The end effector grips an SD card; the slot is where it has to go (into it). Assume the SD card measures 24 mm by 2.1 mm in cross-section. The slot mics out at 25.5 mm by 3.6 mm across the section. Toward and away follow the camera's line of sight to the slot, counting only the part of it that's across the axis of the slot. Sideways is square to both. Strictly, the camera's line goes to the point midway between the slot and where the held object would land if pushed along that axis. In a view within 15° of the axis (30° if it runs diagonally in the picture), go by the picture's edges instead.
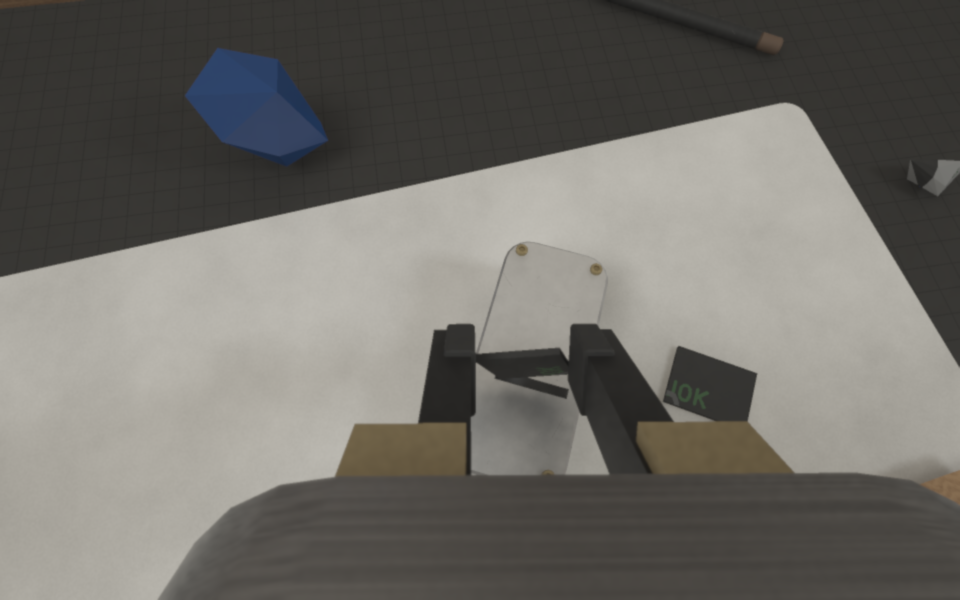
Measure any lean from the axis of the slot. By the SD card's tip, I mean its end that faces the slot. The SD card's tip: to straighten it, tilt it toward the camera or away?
Toward, by 11°.

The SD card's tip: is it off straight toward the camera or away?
Away, by 11°.

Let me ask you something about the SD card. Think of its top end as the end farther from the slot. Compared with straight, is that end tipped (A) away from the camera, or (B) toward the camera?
B

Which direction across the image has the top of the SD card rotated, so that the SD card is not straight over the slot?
Left

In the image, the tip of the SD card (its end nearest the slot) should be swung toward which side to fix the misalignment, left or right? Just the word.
left

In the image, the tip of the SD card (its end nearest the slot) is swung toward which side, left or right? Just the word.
right

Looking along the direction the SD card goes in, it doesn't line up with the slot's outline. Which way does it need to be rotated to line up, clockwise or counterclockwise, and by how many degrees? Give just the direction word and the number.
clockwise 16

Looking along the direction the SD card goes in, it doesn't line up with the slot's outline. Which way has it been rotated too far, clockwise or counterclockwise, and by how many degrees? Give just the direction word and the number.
counterclockwise 16
